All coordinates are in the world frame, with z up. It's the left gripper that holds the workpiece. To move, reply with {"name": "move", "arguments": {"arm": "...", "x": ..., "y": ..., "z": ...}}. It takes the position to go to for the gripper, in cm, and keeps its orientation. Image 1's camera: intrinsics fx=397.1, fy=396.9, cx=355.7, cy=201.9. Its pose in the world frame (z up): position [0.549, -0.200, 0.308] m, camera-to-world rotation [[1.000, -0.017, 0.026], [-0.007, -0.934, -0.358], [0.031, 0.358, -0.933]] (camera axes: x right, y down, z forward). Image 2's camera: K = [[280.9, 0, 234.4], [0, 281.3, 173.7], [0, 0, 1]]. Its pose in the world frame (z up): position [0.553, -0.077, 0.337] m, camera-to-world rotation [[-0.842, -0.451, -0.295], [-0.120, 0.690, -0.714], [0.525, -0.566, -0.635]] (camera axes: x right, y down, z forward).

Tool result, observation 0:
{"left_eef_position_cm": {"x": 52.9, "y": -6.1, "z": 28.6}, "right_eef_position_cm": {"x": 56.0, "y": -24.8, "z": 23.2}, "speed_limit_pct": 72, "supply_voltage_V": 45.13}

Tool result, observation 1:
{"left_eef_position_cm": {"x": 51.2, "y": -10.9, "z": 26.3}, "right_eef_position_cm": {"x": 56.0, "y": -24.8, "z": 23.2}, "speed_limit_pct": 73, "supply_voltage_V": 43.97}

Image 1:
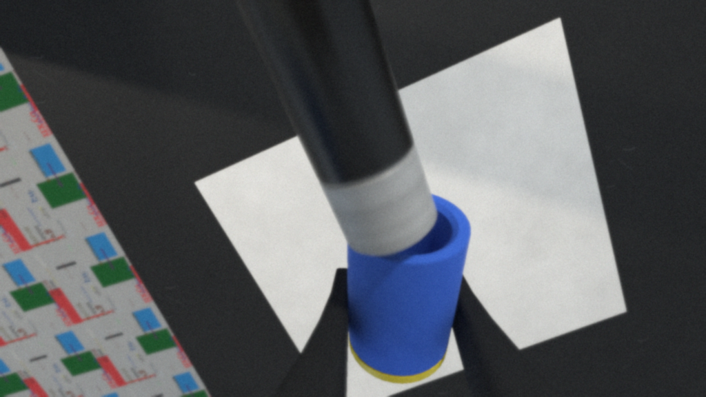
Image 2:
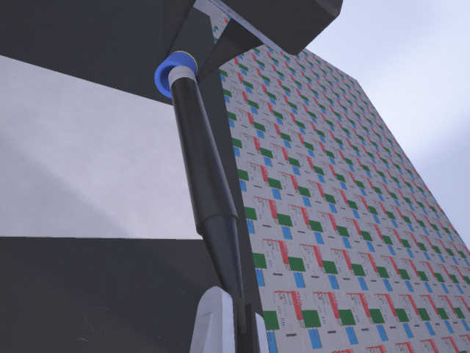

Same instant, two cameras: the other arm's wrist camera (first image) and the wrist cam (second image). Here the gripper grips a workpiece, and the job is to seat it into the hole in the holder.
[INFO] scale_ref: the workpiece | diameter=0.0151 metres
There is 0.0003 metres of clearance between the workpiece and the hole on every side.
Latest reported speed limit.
73%
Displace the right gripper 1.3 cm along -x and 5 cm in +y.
{"name": "move", "arguments": {"arm": "right", "x": 54.7, "y": -19.8, "z": 23.2}}
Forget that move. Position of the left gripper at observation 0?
{"x": 52.9, "y": -6.1, "z": 28.6}
